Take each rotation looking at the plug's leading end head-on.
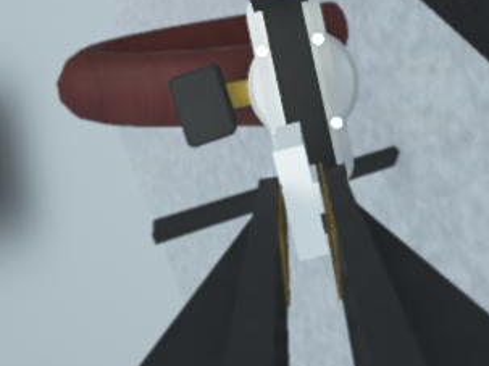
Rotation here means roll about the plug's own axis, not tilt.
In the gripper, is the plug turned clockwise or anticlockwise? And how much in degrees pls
7° clockwise
